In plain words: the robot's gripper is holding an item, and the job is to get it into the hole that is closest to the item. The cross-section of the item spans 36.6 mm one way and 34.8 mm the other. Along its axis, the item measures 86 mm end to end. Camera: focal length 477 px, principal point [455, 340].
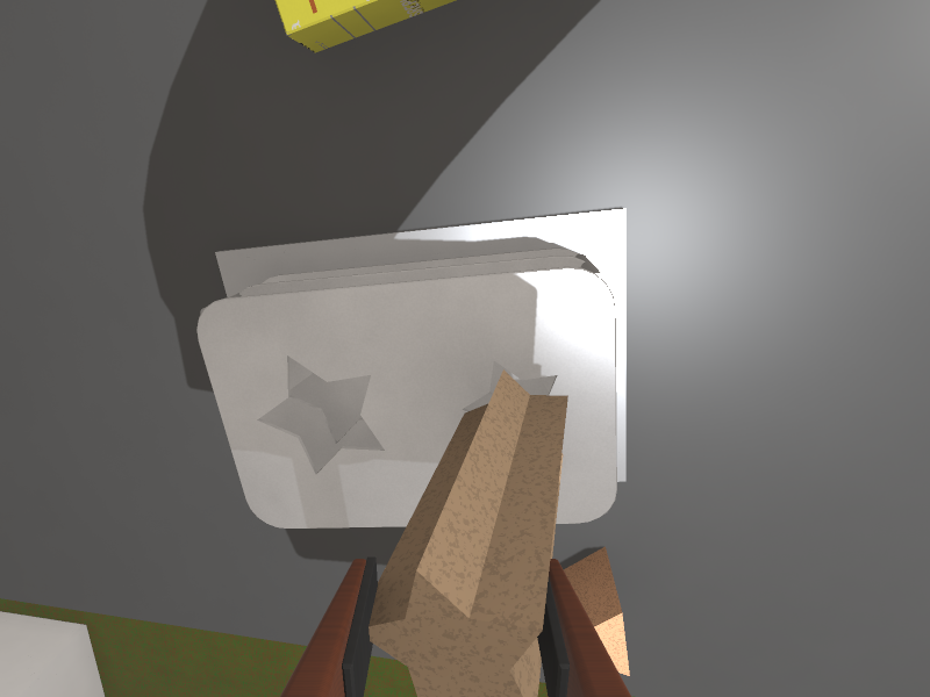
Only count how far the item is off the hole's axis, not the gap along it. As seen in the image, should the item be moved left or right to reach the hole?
Left
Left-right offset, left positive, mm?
-1.3 mm
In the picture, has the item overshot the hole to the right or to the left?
It has overshot to the right.
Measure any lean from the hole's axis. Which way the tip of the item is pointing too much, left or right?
It points too much to the right.
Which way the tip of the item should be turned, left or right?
It should be turned to the left.
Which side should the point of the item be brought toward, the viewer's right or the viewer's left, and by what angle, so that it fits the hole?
The viewer's left, 9°
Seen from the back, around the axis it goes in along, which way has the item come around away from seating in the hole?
Clockwise
